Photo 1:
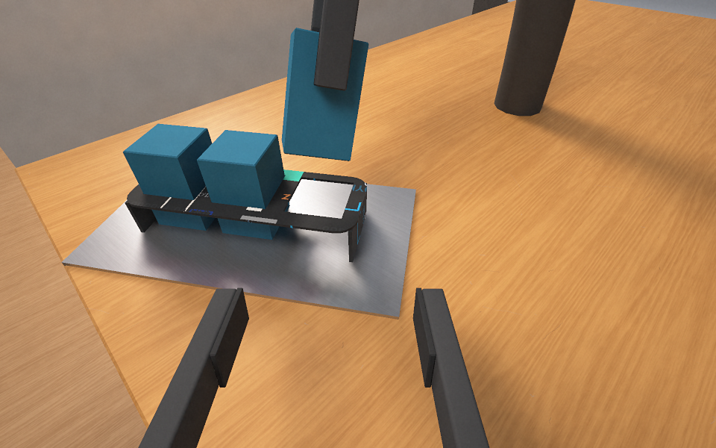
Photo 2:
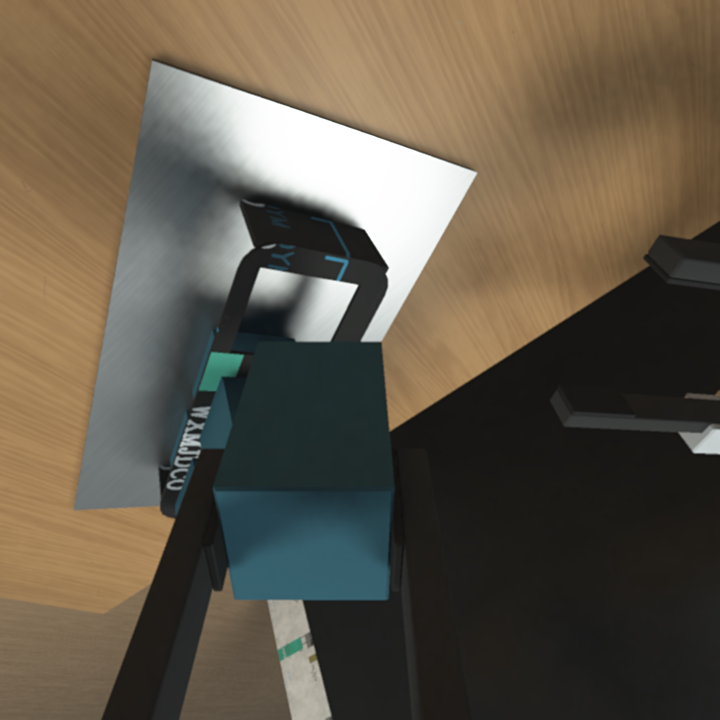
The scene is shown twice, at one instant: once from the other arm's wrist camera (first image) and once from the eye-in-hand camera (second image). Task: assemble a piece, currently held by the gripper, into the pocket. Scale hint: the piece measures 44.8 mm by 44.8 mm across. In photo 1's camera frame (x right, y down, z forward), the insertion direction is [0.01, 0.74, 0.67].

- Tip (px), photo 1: (314, 150)
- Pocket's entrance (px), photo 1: (320, 196)
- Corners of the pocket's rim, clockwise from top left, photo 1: (301, 177), (353, 182), (341, 218), (283, 211)
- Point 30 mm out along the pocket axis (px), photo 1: (316, 164)
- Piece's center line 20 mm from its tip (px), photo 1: (317, 122)
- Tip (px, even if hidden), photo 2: (322, 390)
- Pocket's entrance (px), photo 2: (294, 319)
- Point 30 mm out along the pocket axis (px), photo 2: (312, 367)
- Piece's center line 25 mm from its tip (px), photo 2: (318, 432)
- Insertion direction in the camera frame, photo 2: [-0.31, -0.68, 0.66]
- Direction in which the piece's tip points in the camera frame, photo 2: [0.00, -0.52, 0.86]
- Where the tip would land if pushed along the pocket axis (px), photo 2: (295, 321)
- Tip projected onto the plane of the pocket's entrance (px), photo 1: (318, 196)
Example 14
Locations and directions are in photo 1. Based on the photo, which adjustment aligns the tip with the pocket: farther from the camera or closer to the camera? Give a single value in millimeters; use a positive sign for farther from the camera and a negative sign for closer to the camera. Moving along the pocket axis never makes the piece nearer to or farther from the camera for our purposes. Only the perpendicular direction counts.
0.5
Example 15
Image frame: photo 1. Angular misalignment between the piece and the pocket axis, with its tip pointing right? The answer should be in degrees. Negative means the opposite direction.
-13
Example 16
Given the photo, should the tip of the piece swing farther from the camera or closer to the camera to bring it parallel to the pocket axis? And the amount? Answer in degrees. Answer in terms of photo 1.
19° farther
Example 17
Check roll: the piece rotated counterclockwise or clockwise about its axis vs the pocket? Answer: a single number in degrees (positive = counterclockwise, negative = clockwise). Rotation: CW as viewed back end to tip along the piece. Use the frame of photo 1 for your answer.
22
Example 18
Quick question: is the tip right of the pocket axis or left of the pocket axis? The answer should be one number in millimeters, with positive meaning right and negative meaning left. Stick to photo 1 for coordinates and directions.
-1.0
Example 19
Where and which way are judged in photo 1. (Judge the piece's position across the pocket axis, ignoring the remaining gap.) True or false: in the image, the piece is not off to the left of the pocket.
False
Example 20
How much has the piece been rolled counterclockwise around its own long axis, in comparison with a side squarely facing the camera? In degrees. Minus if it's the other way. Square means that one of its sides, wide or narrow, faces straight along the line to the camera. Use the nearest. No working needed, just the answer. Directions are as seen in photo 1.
8
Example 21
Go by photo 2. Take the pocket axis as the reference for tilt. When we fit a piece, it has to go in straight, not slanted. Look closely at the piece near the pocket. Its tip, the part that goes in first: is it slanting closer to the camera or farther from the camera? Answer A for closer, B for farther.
B
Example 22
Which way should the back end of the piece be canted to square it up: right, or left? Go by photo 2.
It should be canted right.
